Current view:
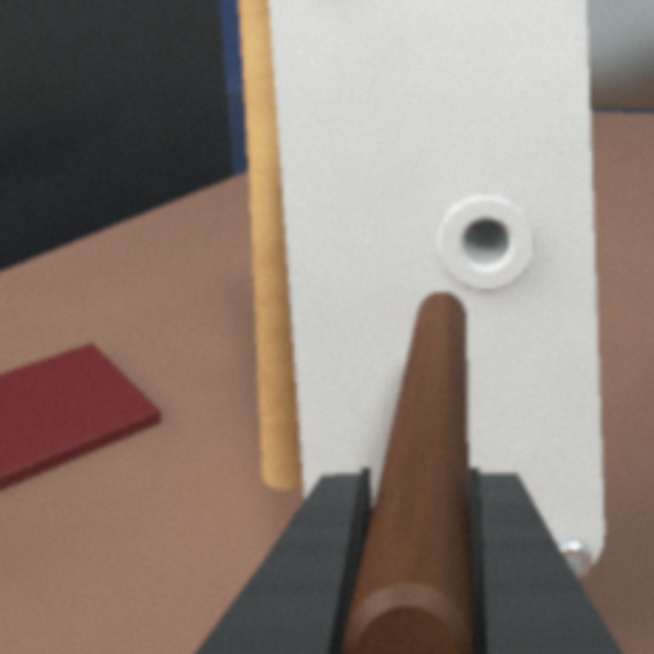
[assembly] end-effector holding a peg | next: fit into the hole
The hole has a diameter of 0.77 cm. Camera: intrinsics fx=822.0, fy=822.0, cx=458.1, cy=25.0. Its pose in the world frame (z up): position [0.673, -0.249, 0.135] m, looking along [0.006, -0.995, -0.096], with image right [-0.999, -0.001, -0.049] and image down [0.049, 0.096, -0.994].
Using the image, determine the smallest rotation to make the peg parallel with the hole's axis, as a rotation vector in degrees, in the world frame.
[-11, 0, 0]
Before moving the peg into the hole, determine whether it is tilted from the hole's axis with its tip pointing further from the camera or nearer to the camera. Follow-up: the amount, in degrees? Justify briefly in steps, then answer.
Tip at [441, 315]
50 mm back along its center line: [425, 472]
If it were straight, that would be at [428, 586]
The difference has a component of 106.0 px nearer to the camera
At about 11.32 px/mm, that's 106.0 / 11.32 = 9.4 mm
Its back end leans asin(9.4 / 50) = 11° that way, so its tip points further from the camera
So: 11° further
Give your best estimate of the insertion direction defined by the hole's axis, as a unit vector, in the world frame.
[0.00, -1.00, 0.00]
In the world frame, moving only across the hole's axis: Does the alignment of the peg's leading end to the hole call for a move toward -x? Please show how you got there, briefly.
Move to the right ≈ 6.9 mm, along [-1.00, 0.00, -0.03]
Move further from the camera ≈ -5.0 mm, along [0.03, 0.00, -1.00]
x: 6.9 × -1.0 + -5.0 × 0.03 = -7.0 mm
So: Yes
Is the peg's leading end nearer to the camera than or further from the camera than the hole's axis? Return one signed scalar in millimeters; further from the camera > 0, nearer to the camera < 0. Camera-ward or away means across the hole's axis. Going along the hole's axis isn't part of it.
5.0
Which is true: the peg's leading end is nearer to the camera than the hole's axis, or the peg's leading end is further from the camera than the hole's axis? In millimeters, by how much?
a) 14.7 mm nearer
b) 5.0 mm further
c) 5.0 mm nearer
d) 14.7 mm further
b
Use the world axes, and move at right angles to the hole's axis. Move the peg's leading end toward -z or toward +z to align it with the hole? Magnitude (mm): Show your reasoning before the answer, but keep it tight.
Move to the right ≈ 6.9 mm, along [-1.00, 0.00, -0.03]
Move further from the camera ≈ -5.0 mm, along [0.03, 0.00, -1.00]
z: 6.9 × -0.03 + -5.0 × -1.0 = 4.8 mm
So: 4.8 mm +z
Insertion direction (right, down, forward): [0.00, -0.10, 1.00]
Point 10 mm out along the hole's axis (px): [488, 268]
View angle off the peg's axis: 14°
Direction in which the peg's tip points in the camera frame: [0.01, 0.09, 1.00]
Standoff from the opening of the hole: 14.7 mm
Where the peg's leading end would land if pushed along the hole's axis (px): [443, 274]
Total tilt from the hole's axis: 11°
